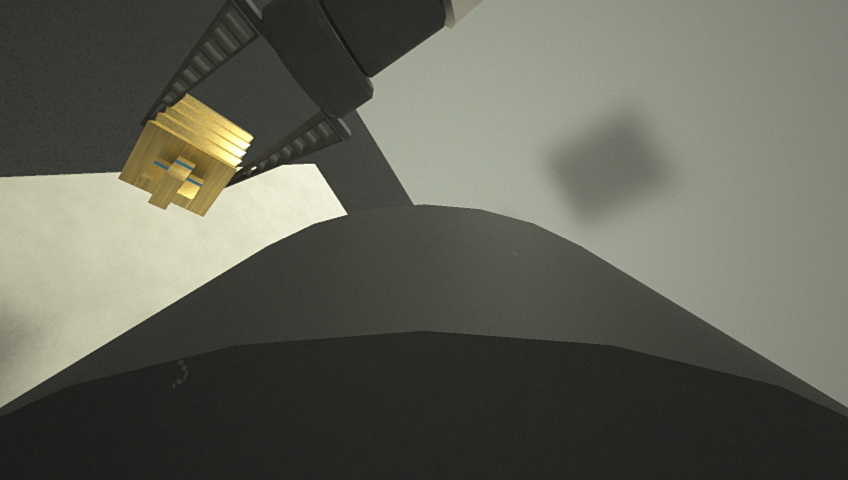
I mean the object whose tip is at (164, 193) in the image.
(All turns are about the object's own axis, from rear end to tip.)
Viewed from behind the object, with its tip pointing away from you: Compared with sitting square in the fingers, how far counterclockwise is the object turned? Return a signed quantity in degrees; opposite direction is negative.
-15
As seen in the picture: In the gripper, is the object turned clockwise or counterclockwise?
counterclockwise
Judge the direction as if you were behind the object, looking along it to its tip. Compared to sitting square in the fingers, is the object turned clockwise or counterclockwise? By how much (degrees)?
clockwise, 15°
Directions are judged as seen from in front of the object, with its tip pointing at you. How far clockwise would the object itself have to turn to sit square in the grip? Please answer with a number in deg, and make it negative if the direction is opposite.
15
